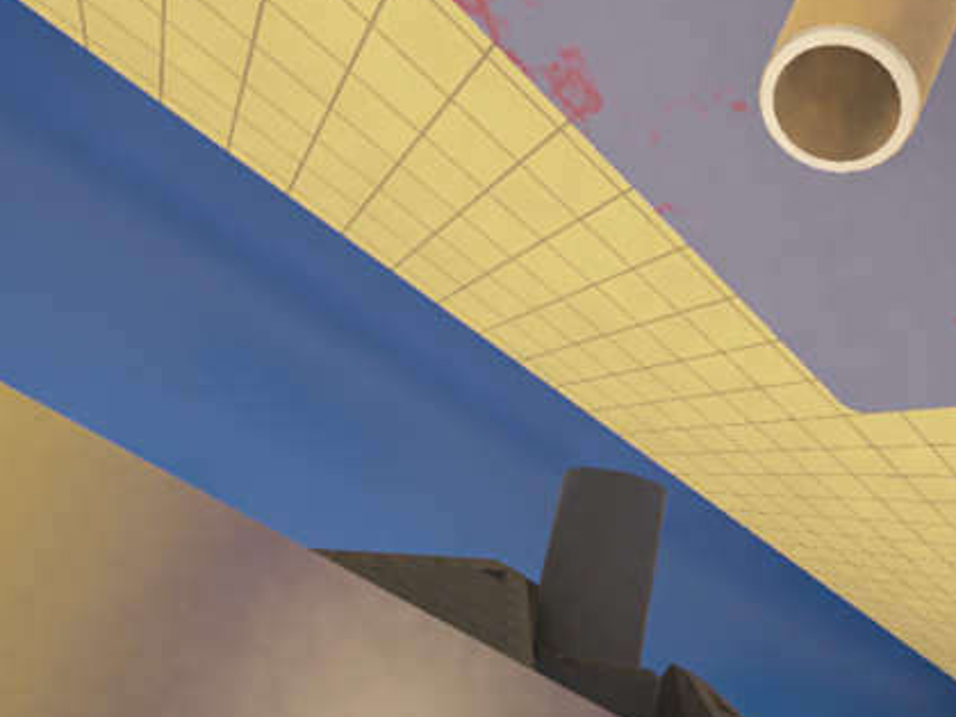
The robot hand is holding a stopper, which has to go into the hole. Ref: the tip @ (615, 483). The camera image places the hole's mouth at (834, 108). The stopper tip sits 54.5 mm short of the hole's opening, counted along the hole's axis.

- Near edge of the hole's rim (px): (863, 50)
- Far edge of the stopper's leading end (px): (612, 493)
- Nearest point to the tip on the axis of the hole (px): (673, 476)

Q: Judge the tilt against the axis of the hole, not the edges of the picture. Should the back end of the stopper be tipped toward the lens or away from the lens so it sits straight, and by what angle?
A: Toward the lens, 2°

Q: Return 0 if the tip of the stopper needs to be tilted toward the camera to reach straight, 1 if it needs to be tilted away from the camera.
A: 1
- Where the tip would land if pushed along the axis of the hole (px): (758, 164)

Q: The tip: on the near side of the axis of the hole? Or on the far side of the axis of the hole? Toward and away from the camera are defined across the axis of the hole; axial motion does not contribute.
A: Far side

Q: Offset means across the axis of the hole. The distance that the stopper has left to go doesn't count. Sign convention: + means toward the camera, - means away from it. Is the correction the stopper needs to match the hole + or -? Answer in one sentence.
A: The correction is +.

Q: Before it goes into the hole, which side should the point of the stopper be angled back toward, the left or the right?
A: It should be angled back toward the right.

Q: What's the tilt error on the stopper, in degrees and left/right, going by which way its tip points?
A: 13° left
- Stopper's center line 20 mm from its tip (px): (589, 619)
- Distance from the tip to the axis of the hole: 15 mm
